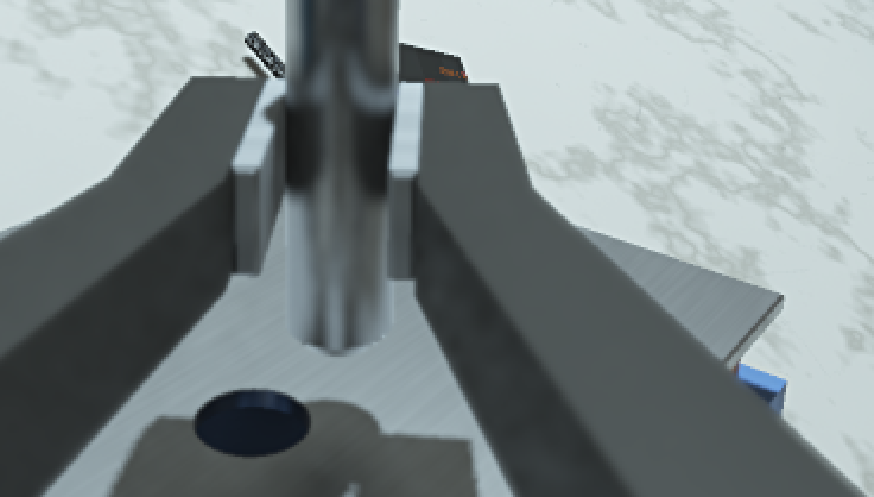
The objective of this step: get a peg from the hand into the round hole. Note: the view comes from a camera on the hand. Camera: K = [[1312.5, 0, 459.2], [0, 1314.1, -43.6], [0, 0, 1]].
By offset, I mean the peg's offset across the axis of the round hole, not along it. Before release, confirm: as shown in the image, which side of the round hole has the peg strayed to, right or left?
Right
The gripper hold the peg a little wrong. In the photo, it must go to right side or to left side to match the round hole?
Left side
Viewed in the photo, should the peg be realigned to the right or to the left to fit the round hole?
Left
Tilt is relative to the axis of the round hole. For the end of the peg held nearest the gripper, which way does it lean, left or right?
left
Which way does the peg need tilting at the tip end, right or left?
Left
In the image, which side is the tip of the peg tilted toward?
Right
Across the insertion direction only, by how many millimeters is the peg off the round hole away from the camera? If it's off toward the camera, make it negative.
+2 mm
